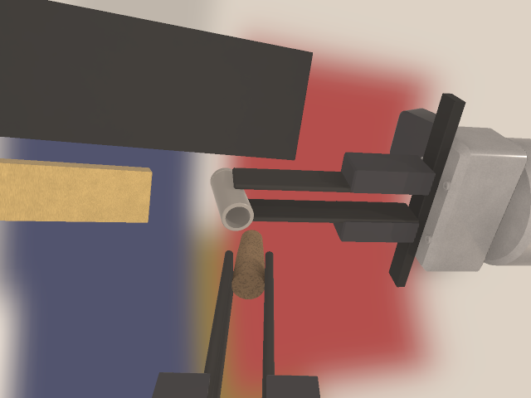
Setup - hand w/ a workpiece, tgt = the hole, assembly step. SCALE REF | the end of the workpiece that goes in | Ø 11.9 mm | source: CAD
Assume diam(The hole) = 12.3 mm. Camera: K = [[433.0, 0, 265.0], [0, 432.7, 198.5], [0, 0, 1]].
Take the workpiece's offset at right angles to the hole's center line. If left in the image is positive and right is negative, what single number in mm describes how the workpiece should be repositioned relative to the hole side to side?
+2.6 mm

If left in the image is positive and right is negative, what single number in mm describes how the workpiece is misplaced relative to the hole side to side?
-2.6 mm

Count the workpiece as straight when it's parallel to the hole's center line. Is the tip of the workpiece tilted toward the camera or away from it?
away

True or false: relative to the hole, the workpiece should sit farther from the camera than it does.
False

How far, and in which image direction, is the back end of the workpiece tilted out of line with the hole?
13° to the left

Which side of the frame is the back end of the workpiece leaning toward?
Left
